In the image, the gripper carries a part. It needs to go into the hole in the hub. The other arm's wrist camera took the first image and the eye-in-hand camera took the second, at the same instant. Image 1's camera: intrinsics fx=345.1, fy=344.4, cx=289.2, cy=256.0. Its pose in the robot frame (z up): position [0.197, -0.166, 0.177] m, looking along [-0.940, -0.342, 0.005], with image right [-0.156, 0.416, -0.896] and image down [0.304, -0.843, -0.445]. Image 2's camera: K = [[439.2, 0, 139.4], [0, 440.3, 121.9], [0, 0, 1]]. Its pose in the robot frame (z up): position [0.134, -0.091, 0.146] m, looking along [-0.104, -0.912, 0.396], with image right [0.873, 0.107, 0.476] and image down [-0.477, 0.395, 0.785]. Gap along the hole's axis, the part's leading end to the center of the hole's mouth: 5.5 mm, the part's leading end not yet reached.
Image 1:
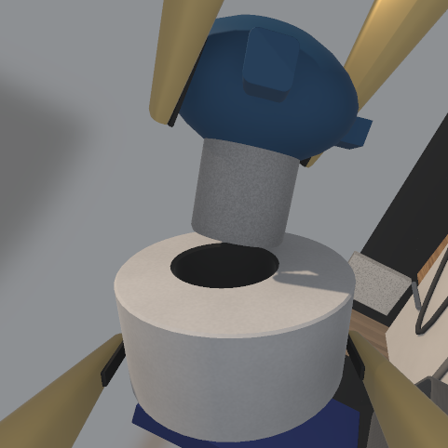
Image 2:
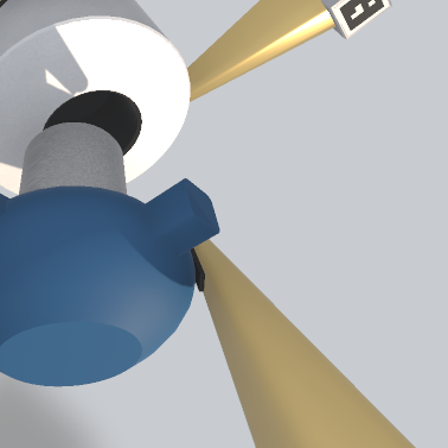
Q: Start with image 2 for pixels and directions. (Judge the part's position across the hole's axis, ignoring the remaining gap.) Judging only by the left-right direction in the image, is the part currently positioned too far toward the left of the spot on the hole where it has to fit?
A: Yes
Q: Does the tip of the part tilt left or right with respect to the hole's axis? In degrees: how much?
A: right, 14 degrees
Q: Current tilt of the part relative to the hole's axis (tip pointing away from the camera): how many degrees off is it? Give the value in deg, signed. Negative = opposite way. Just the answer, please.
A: 4
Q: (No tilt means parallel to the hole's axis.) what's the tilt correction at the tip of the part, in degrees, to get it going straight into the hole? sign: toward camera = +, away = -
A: +4°
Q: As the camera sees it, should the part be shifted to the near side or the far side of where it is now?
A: the near side
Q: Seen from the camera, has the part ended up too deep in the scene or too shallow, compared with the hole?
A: Too deep
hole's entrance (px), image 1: [226, 262]
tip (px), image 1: [237, 236]
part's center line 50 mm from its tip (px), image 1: [269, 57]
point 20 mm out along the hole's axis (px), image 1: [224, 193]
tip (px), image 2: [74, 157]
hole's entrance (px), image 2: [93, 133]
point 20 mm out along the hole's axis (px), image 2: [114, 181]
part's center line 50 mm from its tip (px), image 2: [70, 335]
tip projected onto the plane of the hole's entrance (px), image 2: [69, 145]
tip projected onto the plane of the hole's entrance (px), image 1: [237, 252]
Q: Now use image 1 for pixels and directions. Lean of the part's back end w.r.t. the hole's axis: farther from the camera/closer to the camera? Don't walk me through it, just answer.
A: farther
